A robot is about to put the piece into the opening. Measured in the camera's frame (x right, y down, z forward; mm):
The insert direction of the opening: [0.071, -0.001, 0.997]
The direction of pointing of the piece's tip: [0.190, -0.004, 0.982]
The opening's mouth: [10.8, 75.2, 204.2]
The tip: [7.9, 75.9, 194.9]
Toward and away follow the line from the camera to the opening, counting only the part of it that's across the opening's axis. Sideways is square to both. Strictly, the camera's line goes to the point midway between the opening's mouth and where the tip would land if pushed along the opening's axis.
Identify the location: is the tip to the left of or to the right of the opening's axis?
left
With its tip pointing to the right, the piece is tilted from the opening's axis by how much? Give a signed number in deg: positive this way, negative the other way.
7
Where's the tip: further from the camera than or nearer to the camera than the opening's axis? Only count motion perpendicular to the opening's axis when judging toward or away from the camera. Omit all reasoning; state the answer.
further
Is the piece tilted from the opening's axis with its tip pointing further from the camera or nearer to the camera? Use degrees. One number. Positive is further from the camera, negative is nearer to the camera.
-1
